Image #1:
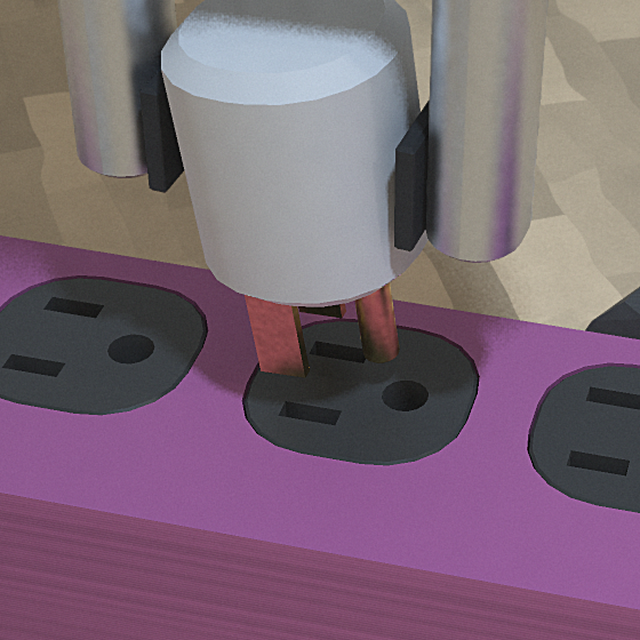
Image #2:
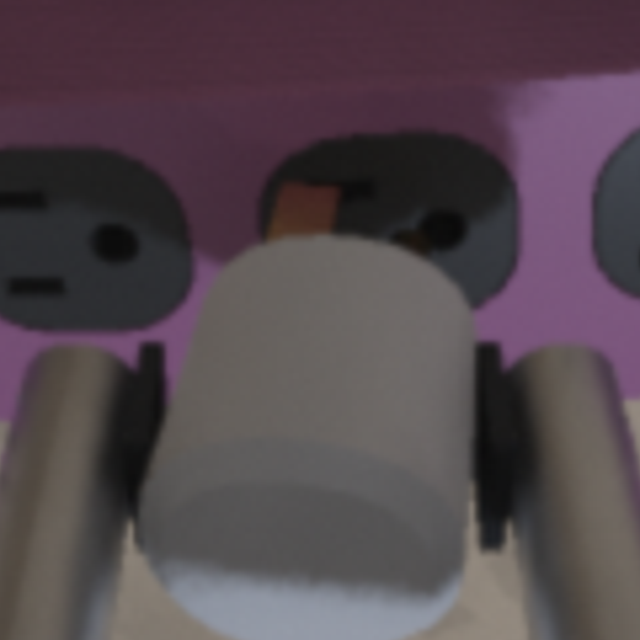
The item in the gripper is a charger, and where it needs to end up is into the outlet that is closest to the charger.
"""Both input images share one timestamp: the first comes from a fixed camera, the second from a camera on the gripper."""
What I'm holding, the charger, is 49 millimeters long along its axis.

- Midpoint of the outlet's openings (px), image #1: [362, 388]
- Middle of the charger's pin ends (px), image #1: [340, 348]
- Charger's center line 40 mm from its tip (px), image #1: [294, 86]
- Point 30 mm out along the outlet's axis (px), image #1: [354, 203]
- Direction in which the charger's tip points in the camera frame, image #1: [0.05, 0.78, 0.63]
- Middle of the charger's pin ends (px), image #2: [357, 238]
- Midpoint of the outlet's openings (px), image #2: [390, 234]
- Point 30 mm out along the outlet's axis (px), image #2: [394, 410]
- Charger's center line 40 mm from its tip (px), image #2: [309, 501]
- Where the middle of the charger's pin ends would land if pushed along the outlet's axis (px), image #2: [357, 217]
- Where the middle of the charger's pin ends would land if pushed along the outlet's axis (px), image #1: [341, 371]
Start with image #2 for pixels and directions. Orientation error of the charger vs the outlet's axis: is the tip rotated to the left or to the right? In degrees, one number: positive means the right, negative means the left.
5.5
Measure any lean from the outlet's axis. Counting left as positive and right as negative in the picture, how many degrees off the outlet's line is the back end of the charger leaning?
5.5°
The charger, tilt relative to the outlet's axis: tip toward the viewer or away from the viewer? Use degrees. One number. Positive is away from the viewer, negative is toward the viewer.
-0.8
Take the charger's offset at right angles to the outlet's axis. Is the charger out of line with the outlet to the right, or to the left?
left
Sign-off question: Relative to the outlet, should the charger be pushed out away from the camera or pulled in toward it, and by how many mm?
Out away from the camera, 2.3 mm
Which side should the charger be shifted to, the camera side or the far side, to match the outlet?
The far side, 2.3 mm.
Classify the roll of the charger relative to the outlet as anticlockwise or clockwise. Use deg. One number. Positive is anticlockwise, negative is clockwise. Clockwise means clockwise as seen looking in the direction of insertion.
-4.6
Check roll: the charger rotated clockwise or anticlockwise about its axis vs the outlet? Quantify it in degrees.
Clockwise, 4.6°
